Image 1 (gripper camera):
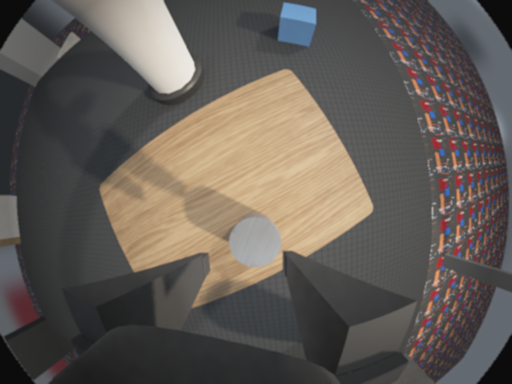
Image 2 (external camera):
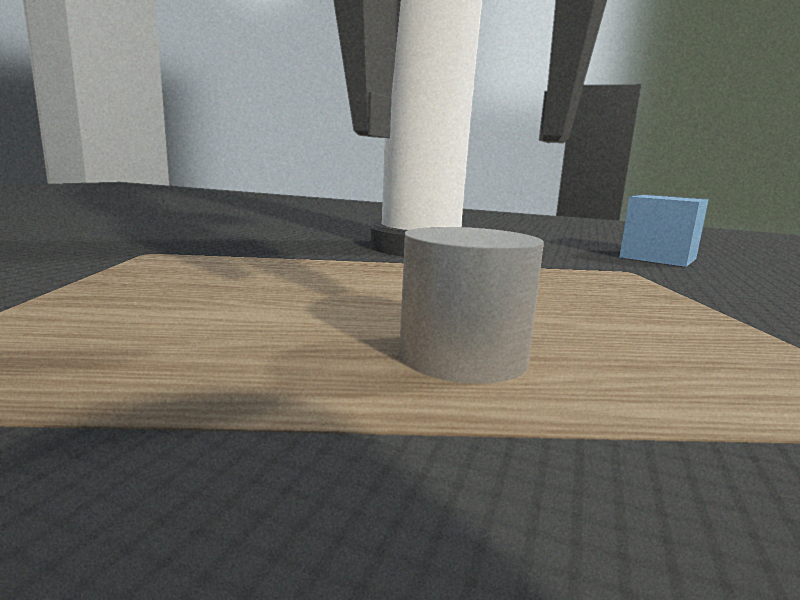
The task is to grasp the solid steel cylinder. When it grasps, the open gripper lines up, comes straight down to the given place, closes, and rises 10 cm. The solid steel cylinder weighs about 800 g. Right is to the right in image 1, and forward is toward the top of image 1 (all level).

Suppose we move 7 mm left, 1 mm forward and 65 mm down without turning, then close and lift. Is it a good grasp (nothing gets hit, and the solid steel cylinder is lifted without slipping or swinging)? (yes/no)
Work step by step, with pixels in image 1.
Open fingertips: (218, 241) and (269, 240)
Their height above the table: 19 mm
Way in: a finger hits the solid steel cylinder at (271, 239).
Answer: no

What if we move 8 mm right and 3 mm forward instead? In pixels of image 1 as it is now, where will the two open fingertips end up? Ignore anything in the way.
(218, 259) and (291, 256)

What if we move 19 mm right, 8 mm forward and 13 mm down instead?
(233, 248) and (302, 245)

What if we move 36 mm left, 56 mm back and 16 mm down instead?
(184, 301) and (241, 305)

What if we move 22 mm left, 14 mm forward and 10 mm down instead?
(188, 241) and (255, 241)

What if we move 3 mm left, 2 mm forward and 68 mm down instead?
(222, 240) and (272, 238)

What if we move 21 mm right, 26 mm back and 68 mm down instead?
(242, 262) and (292, 260)

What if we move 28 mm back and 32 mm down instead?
(219, 276) and (277, 275)

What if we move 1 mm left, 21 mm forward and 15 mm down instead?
(211, 233) and (279, 231)
